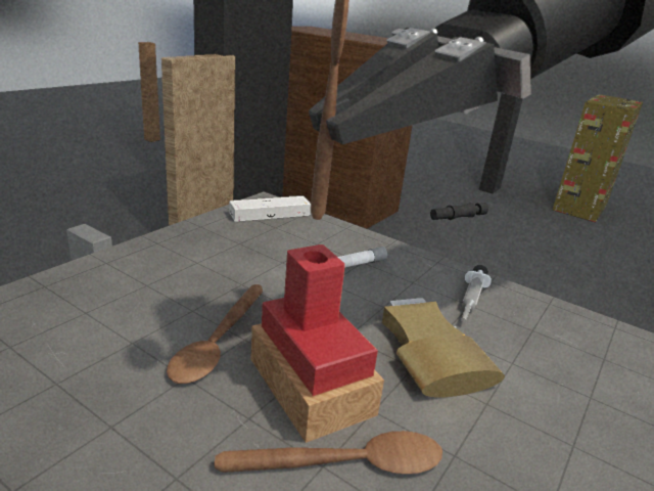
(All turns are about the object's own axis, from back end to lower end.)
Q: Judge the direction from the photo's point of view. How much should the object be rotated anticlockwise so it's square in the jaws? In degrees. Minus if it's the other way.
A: 26
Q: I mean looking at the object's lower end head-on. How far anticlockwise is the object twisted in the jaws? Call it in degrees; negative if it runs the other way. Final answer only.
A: 26
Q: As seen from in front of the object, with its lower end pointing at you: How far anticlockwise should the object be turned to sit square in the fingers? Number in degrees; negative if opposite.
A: -26
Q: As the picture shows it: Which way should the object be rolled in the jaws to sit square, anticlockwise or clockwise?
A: Anticlockwise
